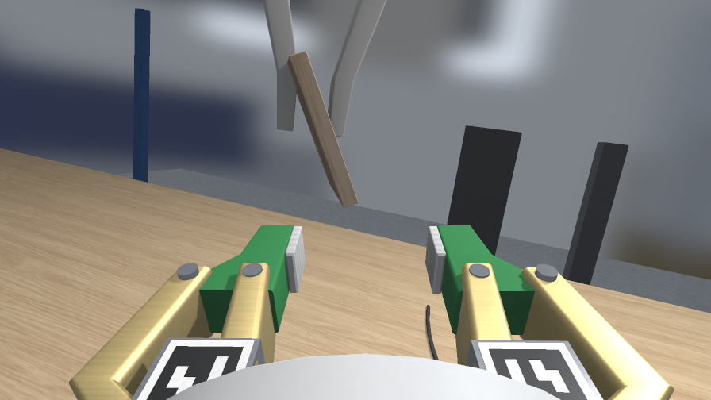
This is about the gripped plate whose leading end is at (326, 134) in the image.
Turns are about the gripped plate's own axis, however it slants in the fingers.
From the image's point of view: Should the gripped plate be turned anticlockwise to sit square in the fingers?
no
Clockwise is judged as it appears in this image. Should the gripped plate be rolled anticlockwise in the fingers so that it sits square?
no
